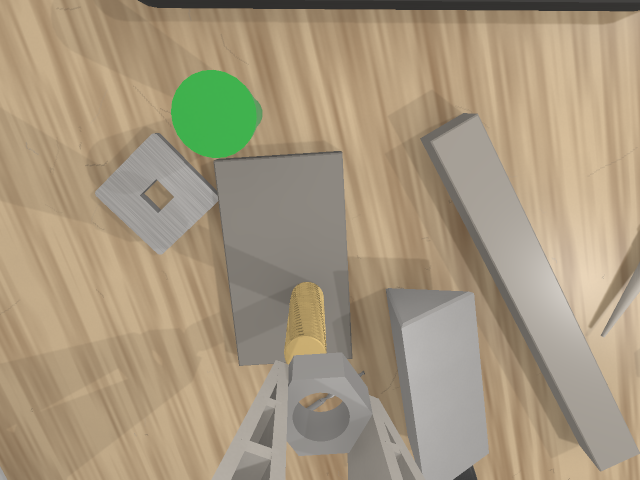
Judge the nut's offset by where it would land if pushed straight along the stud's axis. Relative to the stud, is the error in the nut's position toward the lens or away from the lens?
Toward the lens
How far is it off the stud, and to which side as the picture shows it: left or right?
5.2 mm to the right
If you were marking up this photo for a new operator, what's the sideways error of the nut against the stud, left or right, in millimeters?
Right, 5.2 mm
